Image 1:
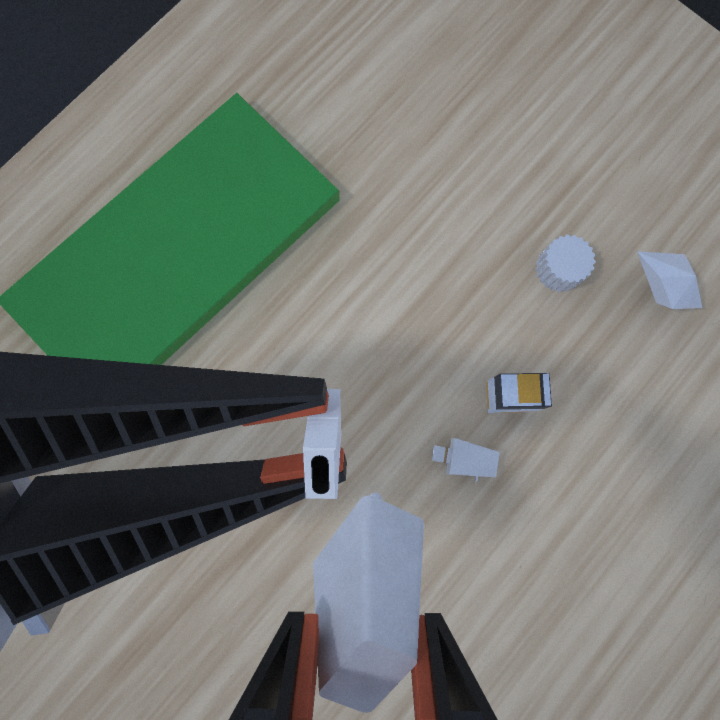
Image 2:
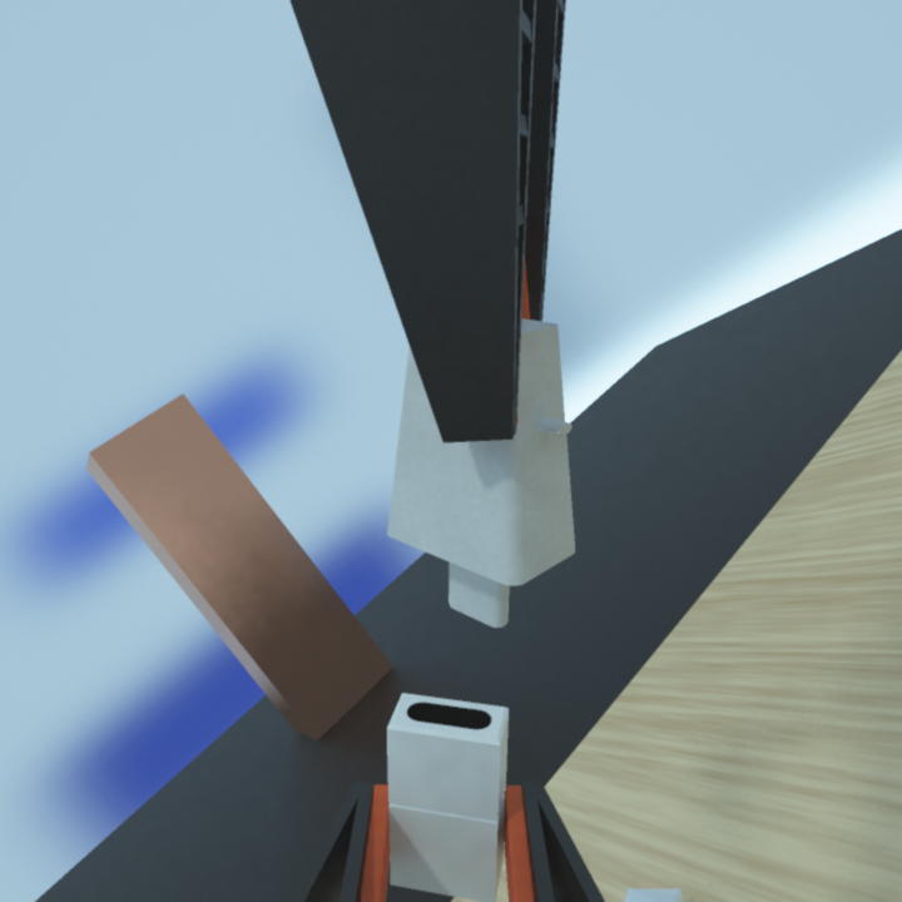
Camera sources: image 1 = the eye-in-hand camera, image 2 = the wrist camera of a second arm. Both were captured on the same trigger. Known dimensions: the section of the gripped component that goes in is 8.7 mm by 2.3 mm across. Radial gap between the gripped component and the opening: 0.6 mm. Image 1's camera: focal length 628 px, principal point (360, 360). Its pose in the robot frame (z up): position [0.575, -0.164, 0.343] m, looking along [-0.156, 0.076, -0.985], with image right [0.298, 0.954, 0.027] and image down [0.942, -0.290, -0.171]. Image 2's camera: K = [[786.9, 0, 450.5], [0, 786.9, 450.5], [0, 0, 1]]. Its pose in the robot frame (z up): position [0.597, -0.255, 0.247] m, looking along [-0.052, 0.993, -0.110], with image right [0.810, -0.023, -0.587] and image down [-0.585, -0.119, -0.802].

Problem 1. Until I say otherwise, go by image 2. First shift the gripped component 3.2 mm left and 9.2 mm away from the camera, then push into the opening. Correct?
No. That move goes the wrong way. Roll the gripped component 30 deg counterclockwise, as seen from its back end. Shift the gripped component 3.2 mm left and 9.2 mm toward the camera. Then guide it straight in.
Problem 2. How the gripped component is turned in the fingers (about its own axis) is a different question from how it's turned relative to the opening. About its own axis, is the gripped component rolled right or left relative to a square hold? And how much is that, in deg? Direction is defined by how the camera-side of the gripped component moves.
left, 30 deg
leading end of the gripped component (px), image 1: (367, 507)
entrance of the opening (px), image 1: (320, 475)
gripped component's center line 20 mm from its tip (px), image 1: (367, 589)
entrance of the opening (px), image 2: (449, 715)
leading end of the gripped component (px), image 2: (477, 613)
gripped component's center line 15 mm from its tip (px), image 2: (480, 501)
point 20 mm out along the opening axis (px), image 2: (450, 559)
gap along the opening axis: 8.0 mm
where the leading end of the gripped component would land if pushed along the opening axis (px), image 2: (476, 669)
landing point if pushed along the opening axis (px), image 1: (367, 481)
